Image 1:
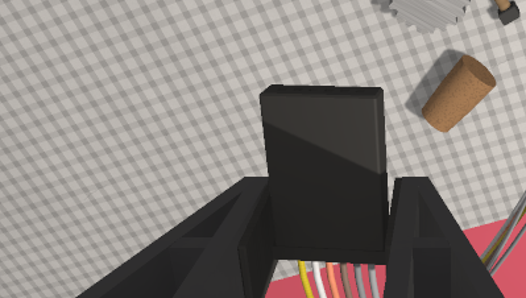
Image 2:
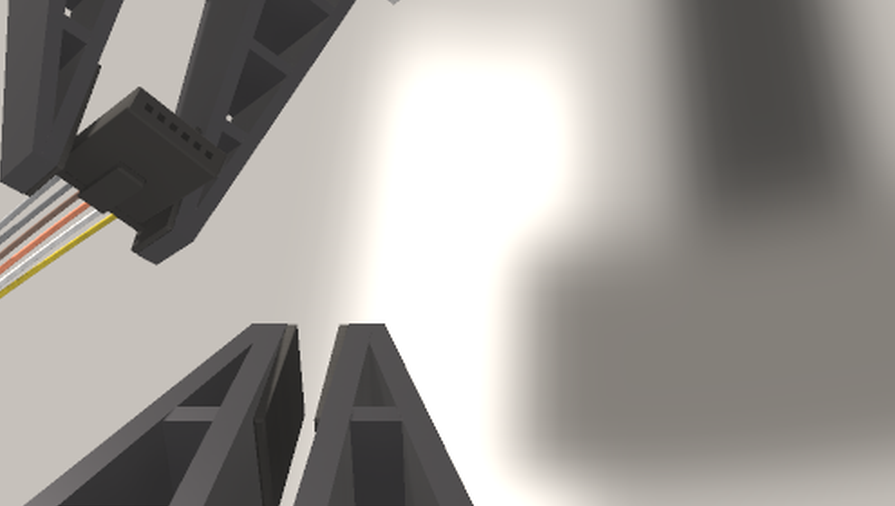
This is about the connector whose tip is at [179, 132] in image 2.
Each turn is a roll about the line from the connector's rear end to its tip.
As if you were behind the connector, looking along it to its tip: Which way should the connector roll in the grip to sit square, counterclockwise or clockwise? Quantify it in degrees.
7° clockwise
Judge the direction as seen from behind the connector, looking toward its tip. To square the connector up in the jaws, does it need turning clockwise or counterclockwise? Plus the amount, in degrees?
7° clockwise
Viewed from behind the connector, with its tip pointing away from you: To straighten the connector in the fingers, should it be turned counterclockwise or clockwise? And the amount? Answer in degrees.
7° clockwise
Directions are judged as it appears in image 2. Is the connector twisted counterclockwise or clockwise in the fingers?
Clockwise
